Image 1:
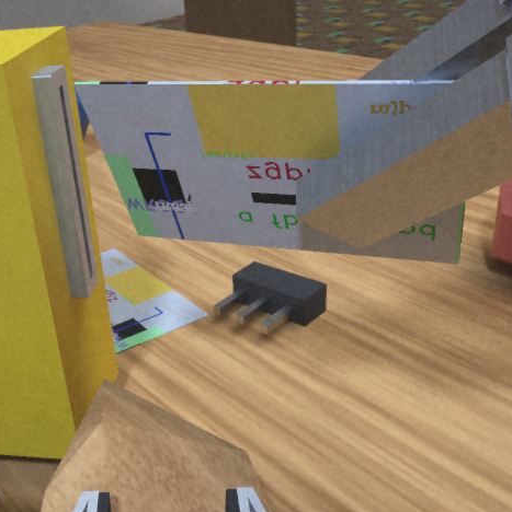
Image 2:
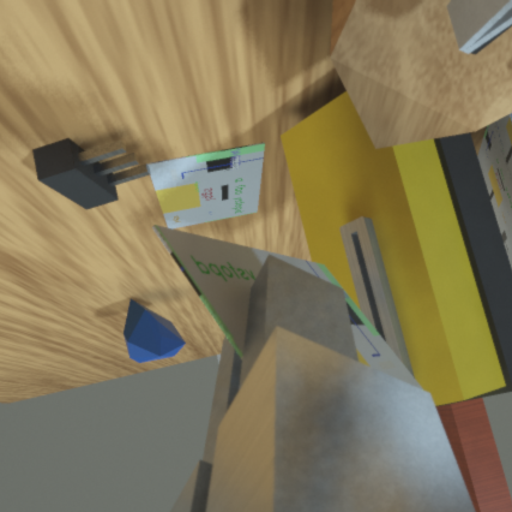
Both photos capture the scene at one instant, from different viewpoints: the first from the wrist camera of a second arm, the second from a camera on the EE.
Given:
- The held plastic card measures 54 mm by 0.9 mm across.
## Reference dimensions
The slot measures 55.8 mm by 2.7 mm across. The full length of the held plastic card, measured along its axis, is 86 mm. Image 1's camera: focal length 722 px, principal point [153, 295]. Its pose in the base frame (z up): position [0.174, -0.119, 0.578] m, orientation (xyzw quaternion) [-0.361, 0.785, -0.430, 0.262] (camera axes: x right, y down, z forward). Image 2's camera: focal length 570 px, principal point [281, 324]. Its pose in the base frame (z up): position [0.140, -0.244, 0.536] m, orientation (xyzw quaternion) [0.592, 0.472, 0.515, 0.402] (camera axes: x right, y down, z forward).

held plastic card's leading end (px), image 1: [109, 167]
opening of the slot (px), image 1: [77, 188]
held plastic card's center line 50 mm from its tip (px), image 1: [299, 176]
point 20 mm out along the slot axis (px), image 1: [148, 187]
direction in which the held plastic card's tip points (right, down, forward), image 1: [-0.91, -0.11, 0.40]
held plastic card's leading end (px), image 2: [370, 324]
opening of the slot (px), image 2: [373, 306]
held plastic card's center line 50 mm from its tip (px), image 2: [300, 323]
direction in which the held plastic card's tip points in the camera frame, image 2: [0.49, 0.01, 0.87]
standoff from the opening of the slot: 11.2 mm
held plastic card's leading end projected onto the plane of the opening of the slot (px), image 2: [388, 323]
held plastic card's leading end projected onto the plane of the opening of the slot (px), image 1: [68, 168]

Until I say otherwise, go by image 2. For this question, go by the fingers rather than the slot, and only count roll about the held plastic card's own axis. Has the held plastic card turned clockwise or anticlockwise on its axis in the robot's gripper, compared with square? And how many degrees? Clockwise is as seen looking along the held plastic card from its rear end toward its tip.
clockwise, 12 deg

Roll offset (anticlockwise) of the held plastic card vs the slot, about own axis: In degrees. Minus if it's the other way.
24

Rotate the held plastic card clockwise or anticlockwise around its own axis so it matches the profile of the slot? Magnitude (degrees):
clockwise, 24 deg

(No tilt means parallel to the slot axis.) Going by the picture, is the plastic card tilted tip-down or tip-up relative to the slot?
tip-down

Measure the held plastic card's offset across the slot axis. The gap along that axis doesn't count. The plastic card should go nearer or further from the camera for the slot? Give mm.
Further, 5.5 mm.

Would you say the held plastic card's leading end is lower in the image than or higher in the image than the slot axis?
lower

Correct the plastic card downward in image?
No

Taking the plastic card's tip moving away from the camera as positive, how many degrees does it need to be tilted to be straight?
-11°

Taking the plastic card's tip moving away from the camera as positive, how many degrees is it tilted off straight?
11°

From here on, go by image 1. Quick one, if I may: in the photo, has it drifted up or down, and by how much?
Up, 5.4 mm

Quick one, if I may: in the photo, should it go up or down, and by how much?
Down, 5.4 mm
